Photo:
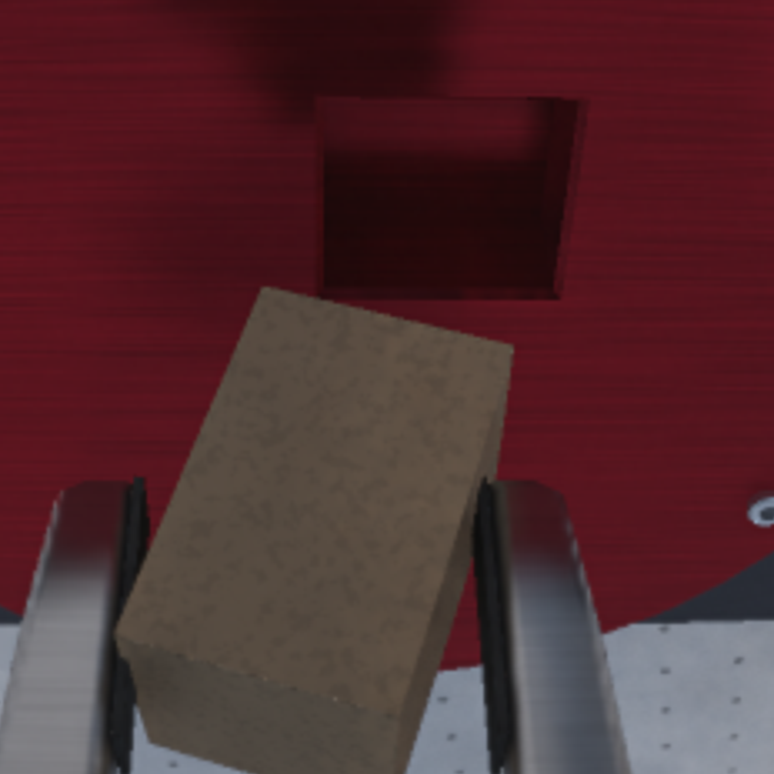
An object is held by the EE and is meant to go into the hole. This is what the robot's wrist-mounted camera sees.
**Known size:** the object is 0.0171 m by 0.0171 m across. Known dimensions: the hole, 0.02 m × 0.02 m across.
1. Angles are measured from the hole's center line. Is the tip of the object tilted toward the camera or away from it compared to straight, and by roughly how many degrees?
Toward the camera, 8°

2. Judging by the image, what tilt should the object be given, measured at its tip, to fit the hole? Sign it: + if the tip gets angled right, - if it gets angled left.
-19°

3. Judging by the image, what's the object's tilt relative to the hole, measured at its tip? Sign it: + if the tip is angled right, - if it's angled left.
19°

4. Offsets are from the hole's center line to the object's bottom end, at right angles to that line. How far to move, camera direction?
2.4 mm away from the camera.

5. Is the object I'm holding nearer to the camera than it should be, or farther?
It's nearer than it should be.

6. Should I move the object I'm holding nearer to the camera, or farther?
I should move it farther.

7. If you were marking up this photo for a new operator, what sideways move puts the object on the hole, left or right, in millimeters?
Right, 5.7 mm

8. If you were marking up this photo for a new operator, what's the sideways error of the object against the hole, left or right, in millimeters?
Left, 5.7 mm
